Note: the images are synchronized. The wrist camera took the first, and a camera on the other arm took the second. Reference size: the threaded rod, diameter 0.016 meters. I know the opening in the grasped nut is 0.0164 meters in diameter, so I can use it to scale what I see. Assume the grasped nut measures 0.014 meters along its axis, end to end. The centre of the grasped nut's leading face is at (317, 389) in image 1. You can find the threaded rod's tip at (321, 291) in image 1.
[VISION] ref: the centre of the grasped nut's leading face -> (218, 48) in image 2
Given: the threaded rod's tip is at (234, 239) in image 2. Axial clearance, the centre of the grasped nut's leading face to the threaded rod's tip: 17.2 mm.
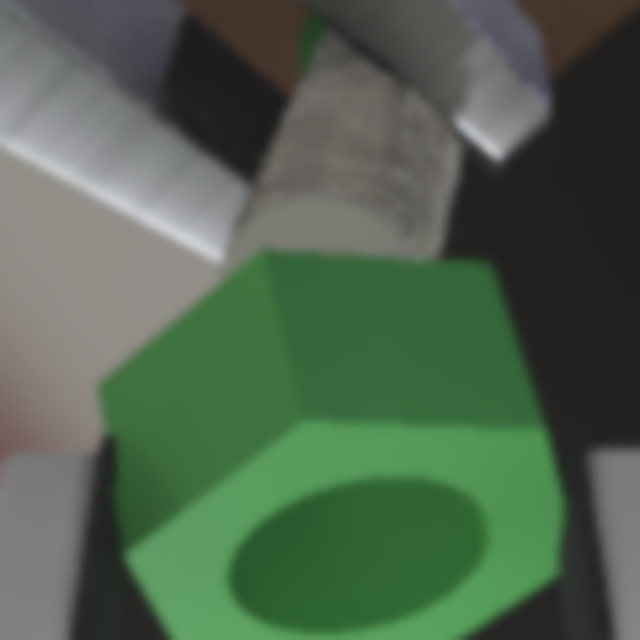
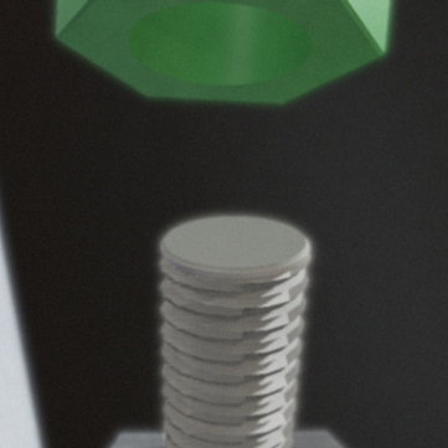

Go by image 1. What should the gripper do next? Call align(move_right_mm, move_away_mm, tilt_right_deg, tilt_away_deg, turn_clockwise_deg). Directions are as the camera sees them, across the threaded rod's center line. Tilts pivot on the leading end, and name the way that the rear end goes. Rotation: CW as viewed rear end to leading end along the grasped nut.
align(-1.9, 1.2, -24, -19, 0)
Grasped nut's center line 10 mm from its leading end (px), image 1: (348, 512)
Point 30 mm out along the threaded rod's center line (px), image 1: (252, 491)
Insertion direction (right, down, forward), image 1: [0.15, -0.48, 0.86]
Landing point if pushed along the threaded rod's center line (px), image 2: (214, 236)
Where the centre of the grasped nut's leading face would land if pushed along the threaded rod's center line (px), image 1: (350, 284)
